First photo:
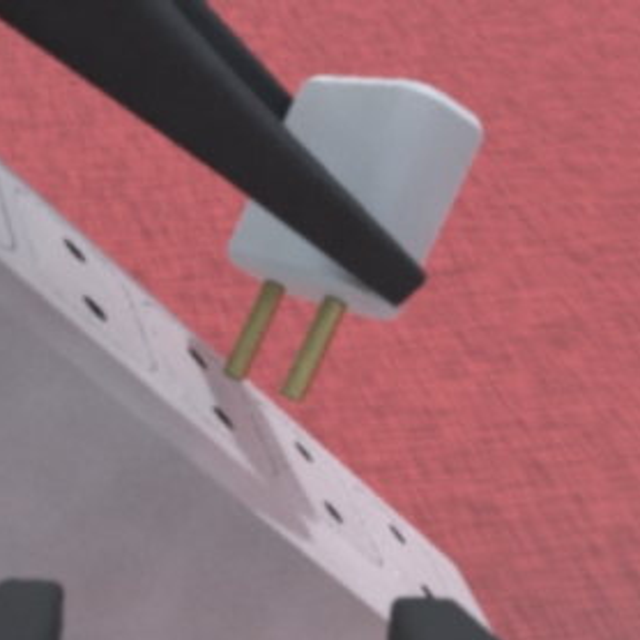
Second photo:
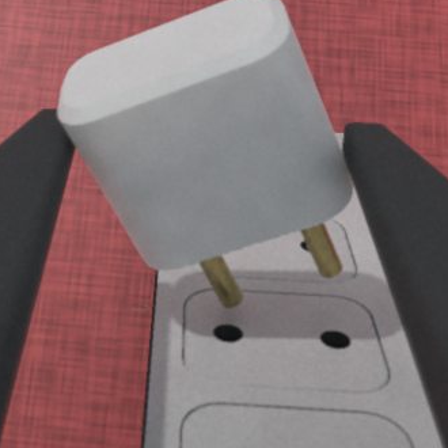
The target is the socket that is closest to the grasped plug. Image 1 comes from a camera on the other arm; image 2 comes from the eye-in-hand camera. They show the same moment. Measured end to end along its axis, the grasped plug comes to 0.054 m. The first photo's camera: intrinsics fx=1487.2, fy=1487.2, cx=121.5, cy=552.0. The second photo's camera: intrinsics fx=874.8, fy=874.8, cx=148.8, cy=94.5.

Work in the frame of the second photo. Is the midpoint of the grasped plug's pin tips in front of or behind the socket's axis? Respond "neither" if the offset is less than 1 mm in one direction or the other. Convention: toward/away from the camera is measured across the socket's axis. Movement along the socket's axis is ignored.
behind
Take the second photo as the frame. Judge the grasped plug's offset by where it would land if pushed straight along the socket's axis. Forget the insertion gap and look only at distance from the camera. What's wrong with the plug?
Too far from the camera.
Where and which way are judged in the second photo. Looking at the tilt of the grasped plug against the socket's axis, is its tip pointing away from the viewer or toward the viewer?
away
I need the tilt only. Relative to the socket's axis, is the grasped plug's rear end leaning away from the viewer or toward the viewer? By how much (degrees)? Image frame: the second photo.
toward, 17°
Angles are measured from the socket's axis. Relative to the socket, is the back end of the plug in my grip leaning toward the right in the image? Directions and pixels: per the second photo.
No
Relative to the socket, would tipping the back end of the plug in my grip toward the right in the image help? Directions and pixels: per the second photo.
Yes
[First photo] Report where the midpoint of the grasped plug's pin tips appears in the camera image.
(260, 388)
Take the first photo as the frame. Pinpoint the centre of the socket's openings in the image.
(209, 387)
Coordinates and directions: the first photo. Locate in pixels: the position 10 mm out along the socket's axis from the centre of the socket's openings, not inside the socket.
(252, 349)
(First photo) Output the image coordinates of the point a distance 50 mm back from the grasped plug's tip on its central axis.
(382, 124)
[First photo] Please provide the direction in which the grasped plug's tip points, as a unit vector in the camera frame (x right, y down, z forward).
[-0.42, 0.90, 0.09]
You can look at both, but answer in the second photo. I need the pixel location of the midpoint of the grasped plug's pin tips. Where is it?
(281, 285)
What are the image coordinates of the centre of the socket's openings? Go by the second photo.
(281, 336)
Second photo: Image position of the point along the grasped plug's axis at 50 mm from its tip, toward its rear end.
(176, 72)
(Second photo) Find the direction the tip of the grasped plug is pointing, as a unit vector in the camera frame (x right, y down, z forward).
[0.40, 0.77, 0.50]
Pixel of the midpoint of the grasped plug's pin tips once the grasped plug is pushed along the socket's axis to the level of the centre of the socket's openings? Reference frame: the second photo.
(278, 312)
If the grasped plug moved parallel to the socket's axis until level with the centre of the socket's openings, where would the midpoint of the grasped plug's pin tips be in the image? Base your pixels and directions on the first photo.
(235, 409)
